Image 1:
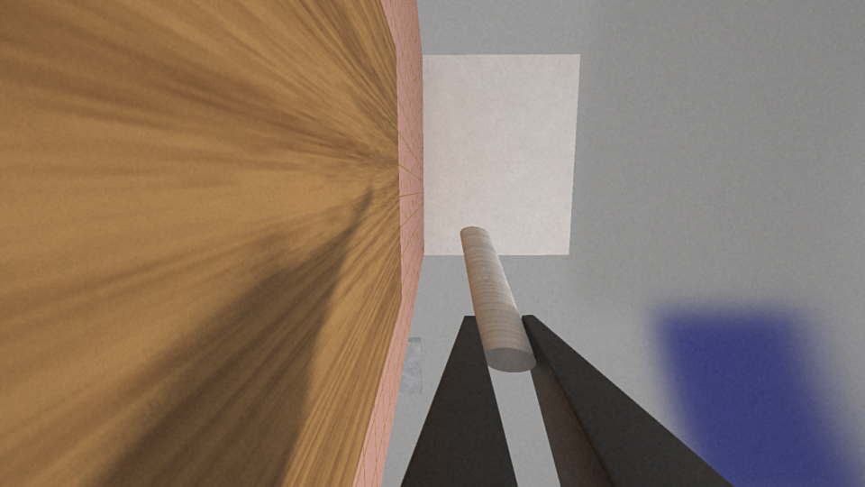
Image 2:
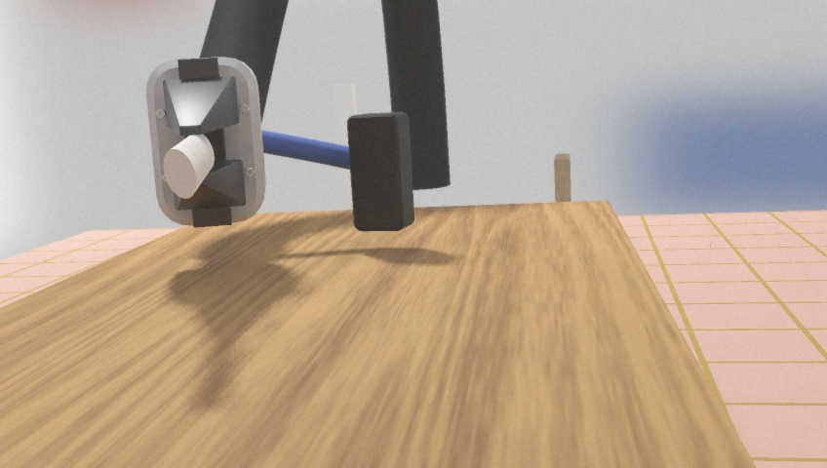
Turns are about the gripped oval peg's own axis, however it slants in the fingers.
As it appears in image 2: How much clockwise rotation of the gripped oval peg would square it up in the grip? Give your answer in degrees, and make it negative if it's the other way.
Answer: 13.7
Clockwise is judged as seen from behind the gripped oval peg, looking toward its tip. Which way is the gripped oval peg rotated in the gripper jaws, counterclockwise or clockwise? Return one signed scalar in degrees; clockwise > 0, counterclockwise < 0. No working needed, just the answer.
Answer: 13.7
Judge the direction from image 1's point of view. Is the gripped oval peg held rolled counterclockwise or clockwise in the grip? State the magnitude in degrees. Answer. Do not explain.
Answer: clockwise, 13.7°
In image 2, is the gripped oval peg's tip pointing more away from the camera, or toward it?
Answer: toward
